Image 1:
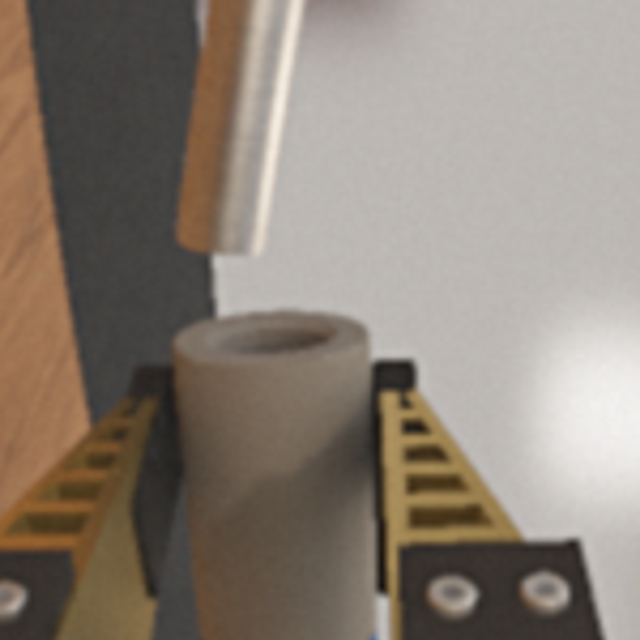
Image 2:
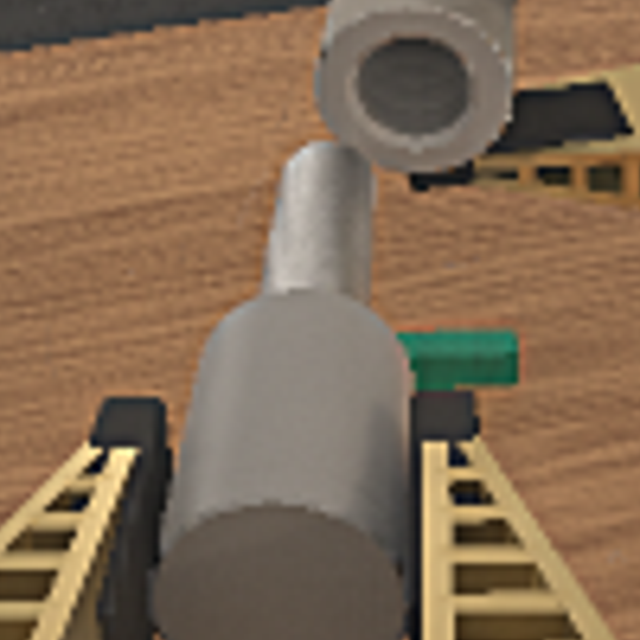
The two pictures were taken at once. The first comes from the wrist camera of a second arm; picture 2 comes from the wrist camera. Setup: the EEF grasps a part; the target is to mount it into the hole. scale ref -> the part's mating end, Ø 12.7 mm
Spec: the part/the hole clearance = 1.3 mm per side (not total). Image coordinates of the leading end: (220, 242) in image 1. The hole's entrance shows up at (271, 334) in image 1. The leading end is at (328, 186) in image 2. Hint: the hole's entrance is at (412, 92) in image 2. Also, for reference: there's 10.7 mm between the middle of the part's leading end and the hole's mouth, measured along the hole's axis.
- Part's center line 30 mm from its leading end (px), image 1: (251, 30)
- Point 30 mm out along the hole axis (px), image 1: (260, 108)
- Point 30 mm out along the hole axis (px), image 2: (395, 224)
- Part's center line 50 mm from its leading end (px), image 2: (305, 375)
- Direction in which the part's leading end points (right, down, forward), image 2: [-0.01, -0.56, 0.83]
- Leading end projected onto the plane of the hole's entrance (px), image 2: (336, 142)
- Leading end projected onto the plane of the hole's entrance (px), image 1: (225, 315)

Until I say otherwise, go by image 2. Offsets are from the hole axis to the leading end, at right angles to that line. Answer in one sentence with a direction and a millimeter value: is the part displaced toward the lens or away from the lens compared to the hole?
It is displaced 9.6 mm away from the lens.

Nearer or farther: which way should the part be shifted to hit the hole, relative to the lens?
Nearer

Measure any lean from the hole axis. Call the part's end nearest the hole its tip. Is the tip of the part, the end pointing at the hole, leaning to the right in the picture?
No

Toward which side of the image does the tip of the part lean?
Left

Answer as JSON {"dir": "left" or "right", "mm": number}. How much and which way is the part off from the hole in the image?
{"dir": "left", "mm": 8.9}

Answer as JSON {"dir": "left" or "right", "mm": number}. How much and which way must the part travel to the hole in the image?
{"dir": "right", "mm": 8.9}

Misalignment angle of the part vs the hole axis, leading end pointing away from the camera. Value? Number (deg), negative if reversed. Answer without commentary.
12

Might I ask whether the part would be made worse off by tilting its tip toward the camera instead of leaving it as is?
No

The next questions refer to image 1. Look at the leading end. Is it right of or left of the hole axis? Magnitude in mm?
Left, 6.2 mm

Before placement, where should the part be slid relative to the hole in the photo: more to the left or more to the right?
It should be slid more to the right.
